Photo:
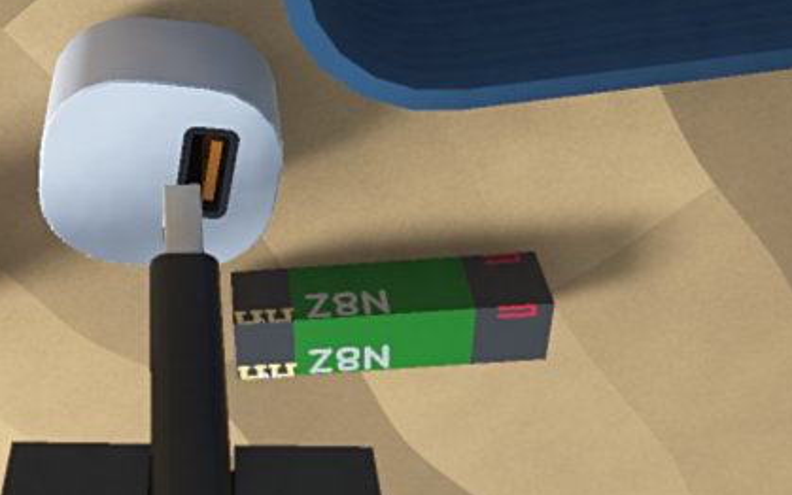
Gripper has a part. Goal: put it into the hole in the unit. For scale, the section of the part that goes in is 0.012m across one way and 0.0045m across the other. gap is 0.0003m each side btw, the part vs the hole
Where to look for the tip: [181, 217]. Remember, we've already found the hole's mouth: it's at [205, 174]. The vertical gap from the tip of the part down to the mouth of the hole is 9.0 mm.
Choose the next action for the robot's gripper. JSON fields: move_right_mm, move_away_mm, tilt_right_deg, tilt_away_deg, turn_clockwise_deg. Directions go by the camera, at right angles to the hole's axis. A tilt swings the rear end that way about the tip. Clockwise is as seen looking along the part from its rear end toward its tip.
{"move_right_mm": 3.2, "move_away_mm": 0.0, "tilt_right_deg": -1, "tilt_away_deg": -7, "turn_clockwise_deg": 6}

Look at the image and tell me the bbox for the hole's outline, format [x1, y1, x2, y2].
[181, 133, 231, 212]

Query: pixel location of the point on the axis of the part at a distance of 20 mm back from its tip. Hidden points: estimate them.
[185, 346]

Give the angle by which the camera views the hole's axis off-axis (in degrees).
37°

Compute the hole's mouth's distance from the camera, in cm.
14.7 cm

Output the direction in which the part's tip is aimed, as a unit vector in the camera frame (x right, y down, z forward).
[-0.03, -0.71, 0.71]

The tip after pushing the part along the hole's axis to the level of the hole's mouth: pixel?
[181, 174]

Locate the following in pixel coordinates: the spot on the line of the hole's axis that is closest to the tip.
[206, 217]

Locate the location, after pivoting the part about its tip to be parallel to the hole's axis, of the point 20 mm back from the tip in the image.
[181, 331]

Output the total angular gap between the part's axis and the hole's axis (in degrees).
7°
